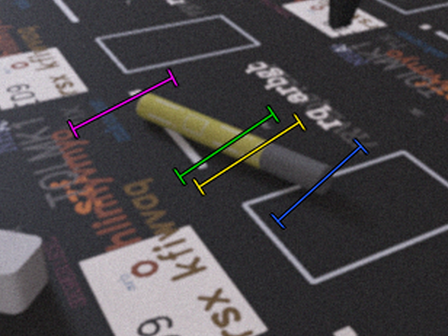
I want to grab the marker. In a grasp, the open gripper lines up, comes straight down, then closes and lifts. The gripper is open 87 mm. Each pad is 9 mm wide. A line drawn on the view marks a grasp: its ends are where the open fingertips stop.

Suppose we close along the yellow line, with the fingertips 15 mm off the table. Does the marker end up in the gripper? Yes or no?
No
